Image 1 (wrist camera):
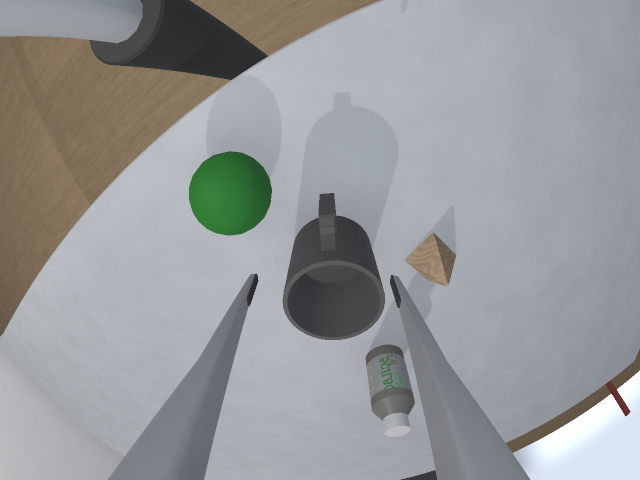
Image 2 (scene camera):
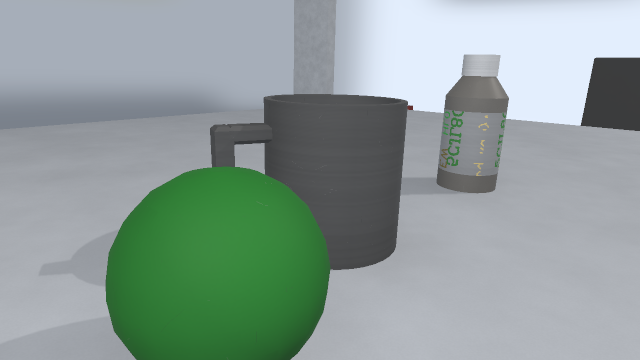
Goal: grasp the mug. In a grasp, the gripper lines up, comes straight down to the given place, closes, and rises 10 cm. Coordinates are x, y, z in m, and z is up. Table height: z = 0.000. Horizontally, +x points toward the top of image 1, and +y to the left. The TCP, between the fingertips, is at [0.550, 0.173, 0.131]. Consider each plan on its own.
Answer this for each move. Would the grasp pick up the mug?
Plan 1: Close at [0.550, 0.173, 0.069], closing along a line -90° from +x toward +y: No.
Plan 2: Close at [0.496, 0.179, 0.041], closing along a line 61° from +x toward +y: Yes.
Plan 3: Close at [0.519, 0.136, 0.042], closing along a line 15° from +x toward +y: No.
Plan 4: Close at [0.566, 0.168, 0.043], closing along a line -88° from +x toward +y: No.
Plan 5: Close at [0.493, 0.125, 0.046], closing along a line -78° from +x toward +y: Yes.
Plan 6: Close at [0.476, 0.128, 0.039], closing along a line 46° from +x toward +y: Yes.
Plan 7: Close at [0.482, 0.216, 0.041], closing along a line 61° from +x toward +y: No.
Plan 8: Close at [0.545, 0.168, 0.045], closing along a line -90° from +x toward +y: Yes.
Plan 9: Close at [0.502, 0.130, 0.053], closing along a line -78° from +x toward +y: Yes.
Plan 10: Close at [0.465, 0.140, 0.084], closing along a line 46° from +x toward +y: No.
